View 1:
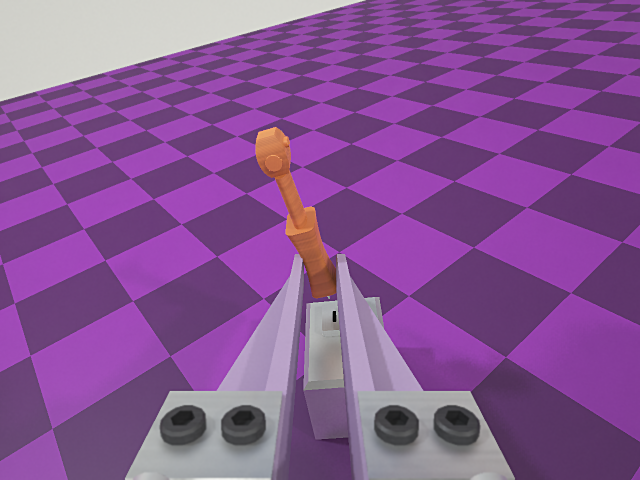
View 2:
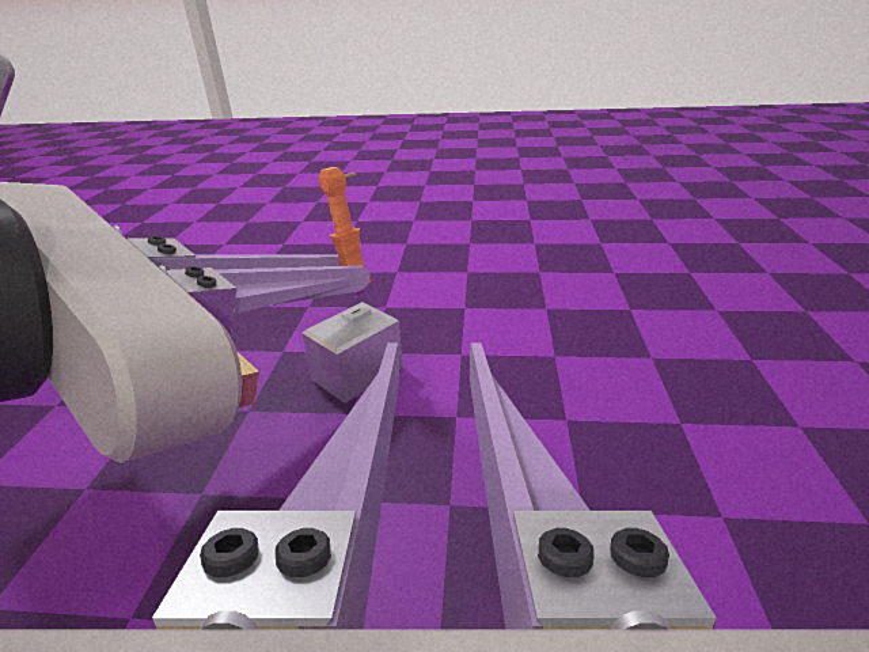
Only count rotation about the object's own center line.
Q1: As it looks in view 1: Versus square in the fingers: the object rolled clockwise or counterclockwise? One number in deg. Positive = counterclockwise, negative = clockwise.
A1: 0.0
